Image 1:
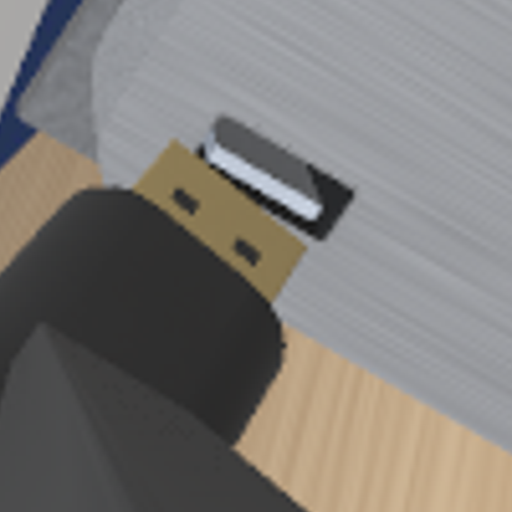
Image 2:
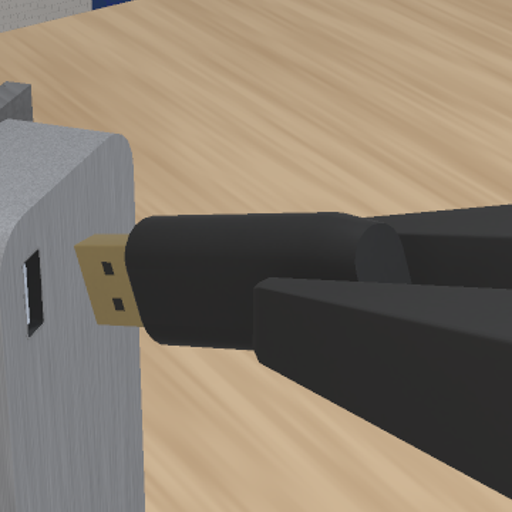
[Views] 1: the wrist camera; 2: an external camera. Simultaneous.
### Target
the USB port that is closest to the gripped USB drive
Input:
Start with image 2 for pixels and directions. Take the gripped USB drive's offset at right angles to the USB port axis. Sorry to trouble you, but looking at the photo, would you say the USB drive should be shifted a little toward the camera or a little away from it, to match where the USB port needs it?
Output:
away
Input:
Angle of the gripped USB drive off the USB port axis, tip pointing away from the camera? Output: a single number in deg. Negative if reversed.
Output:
24
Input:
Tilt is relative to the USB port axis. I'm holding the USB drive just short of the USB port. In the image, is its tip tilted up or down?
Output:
Down
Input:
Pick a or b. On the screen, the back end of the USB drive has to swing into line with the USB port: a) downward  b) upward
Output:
a
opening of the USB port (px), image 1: (272, 178)
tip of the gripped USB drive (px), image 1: (224, 211)
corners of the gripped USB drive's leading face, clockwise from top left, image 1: (174, 135), (309, 245), (274, 287), (142, 178)
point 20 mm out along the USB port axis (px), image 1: (309, 291)
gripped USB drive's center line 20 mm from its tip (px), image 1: (122, 351)
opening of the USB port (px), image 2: (33, 293)
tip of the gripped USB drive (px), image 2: (95, 279)
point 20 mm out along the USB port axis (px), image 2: (163, 319)
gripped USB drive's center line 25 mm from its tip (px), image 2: (231, 282)
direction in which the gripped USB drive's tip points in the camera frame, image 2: [-0.55, -0.05, 0.83]
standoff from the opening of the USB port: 10.5 mm
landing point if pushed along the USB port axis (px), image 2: (28, 266)
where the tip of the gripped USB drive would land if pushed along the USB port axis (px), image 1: (210, 156)
